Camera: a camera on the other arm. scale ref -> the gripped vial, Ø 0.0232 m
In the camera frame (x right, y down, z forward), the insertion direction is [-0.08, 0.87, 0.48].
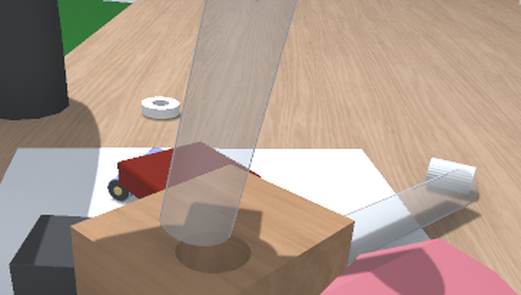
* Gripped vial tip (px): [195, 226]
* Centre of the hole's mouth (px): [213, 251]
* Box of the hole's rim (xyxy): [175, 231, 250, 273]
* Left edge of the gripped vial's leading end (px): [162, 220]
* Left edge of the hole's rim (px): [175, 250]
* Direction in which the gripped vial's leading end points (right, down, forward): [-0.27, 0.84, 0.47]

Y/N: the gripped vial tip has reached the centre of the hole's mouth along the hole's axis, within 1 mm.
No
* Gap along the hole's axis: 8 mm
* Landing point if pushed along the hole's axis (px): [194, 248]
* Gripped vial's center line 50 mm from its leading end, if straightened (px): [198, 72]

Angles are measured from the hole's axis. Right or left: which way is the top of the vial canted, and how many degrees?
Right, 11 degrees

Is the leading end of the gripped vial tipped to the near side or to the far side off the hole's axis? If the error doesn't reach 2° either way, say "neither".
neither

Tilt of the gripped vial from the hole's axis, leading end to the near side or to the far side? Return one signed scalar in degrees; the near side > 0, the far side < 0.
-1

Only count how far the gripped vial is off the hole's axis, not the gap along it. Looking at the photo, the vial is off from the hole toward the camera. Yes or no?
No

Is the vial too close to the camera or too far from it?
Too far
